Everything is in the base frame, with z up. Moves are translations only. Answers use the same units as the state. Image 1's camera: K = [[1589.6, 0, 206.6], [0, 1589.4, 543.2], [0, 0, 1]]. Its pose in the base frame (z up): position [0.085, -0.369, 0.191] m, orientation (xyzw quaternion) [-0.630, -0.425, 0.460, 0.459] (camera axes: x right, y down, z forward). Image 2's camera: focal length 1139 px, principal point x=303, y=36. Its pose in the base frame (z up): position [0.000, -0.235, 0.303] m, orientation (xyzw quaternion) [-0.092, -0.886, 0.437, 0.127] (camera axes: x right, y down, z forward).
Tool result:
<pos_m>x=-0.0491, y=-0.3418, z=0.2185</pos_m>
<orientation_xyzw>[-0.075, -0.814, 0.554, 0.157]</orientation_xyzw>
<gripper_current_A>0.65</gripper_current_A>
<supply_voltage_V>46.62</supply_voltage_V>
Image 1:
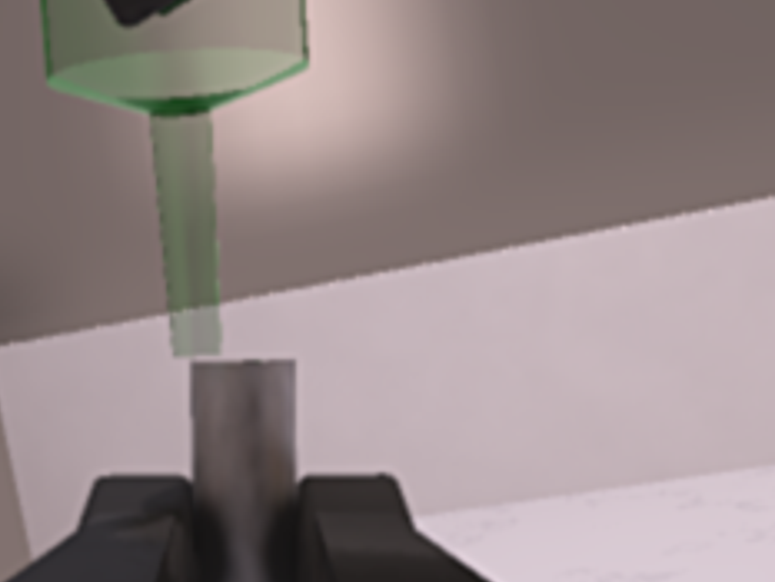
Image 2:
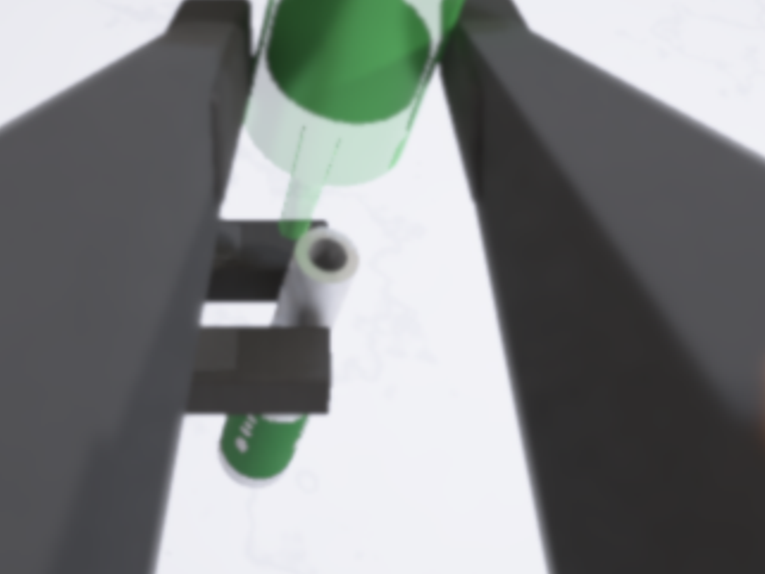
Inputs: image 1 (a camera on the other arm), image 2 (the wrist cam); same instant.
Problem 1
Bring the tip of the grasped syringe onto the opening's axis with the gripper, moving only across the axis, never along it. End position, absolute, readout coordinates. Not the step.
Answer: x=-0.0532, y=-0.3370, z=0.2177

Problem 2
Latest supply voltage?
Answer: 46.62 V

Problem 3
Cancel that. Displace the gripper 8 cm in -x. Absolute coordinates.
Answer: x=-0.1291, y=-0.3418, z=0.2185
